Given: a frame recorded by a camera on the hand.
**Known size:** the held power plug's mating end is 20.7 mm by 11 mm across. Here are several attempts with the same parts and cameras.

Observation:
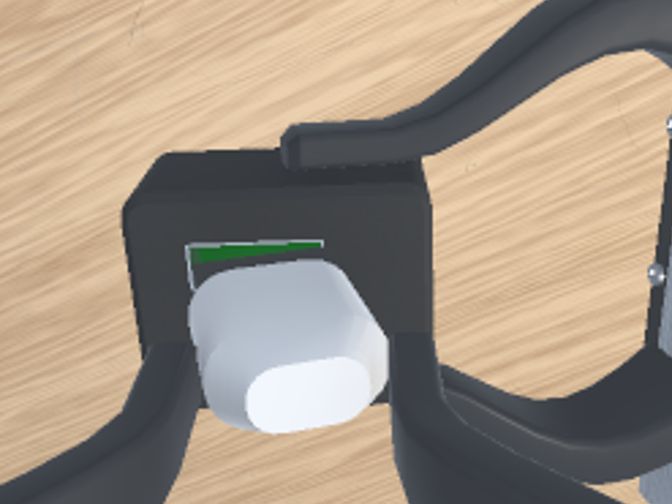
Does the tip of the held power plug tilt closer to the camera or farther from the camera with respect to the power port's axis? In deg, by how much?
farther, 4.4°

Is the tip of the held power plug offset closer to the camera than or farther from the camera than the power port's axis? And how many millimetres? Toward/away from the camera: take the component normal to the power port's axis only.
closer, 2.4 mm

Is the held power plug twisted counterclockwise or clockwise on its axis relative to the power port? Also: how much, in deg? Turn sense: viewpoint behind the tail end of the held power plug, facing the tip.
0.0°

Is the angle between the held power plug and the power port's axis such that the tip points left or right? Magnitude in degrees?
left, 13.7°

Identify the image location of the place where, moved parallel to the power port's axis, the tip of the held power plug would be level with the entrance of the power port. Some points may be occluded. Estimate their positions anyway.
(267,265)

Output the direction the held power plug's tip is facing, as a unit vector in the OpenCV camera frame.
[-0.27, -0.38, 0.89]

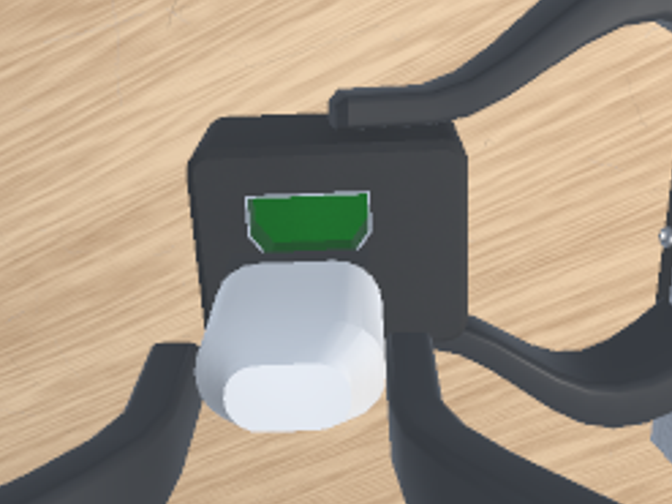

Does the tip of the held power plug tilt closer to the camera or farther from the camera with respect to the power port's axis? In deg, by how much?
0.0°

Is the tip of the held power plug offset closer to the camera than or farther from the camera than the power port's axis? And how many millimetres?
0.0 mm

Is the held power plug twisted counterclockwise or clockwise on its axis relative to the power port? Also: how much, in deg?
0.0°

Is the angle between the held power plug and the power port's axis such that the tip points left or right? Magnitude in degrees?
0.0°

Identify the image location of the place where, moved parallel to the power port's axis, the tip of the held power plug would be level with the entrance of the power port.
(309,227)

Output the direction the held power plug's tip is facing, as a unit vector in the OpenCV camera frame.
[-0.02, -0.40, 0.92]

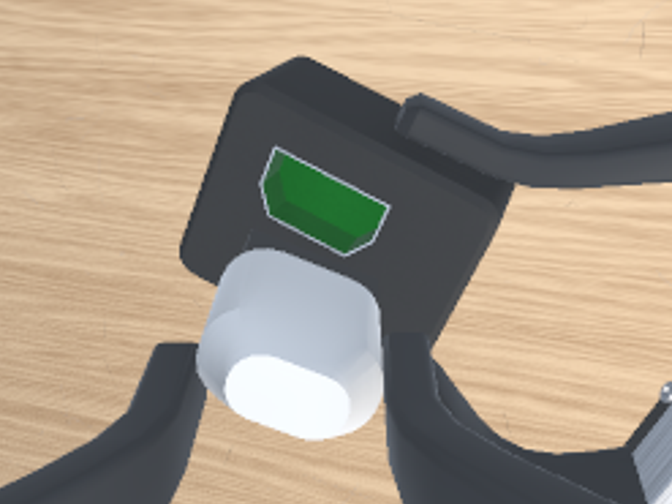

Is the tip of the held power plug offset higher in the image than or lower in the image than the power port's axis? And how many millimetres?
lower, 5.6 mm

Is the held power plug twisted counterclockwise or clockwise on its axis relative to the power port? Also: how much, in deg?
clockwise, 0.3°

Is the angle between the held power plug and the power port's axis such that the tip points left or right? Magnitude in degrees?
left, 16.2°

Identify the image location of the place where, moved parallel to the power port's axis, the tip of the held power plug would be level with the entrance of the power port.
(339,239)

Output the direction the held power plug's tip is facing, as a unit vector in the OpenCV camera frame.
[-0.02, -0.40, 0.92]

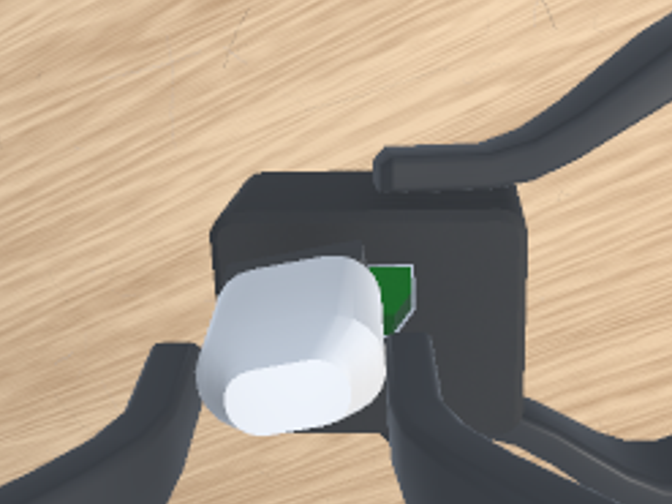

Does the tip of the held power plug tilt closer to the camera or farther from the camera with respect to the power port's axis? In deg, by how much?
0.0°

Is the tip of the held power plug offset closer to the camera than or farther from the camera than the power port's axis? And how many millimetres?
closer, 2.3 mm

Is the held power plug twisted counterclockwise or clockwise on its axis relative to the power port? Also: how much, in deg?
counterclockwise, 8.9°

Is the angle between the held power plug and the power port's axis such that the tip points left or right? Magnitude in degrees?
left, 5.7°

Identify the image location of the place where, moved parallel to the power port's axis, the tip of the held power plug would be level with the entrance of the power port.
(305,275)

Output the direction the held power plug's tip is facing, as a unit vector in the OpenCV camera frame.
[-0.02, -0.40, 0.92]

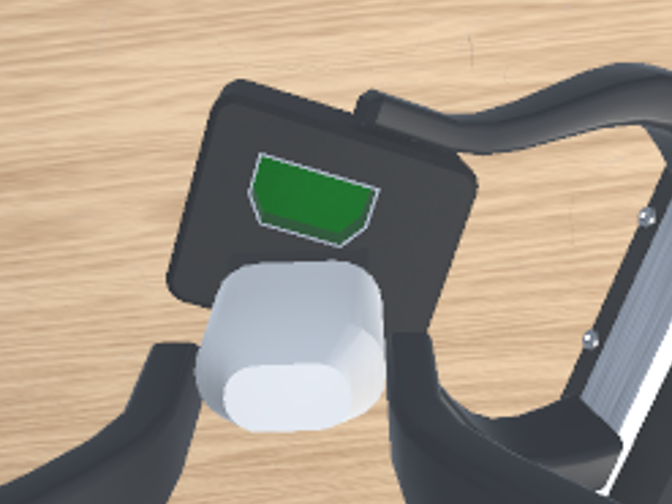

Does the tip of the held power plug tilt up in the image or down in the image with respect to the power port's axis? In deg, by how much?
up, 5.0°

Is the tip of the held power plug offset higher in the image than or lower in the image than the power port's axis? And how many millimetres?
lower, 6.2 mm

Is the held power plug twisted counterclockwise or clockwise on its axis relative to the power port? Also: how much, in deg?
counterclockwise, 20.2°

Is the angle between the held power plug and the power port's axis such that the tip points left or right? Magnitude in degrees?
right, 3.4°

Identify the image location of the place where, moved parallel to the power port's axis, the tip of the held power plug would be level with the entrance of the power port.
(301,237)

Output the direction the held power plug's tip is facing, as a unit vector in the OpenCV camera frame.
[-0.02, -0.40, 0.92]

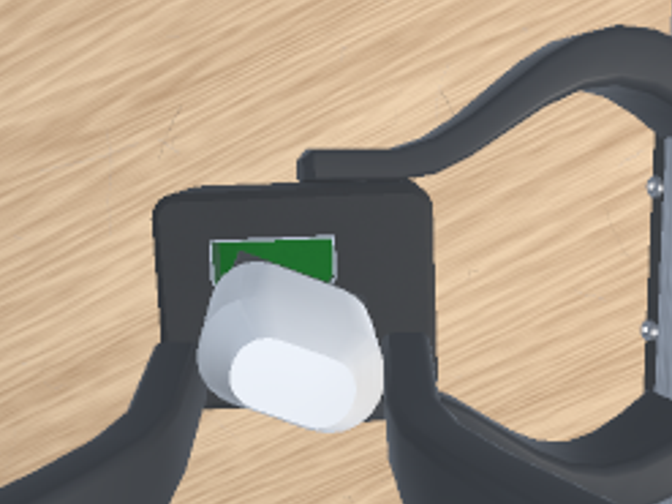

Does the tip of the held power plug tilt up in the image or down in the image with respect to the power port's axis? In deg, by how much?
up, 5.4°

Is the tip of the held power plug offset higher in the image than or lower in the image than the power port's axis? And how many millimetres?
lower, 1.9 mm

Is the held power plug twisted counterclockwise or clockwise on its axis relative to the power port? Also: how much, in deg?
clockwise, 24.1°

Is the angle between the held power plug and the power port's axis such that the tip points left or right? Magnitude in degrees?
left, 5.0°

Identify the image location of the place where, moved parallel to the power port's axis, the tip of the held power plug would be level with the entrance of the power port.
(299,283)

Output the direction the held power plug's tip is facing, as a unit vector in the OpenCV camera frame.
[-0.10, -0.25, 0.96]
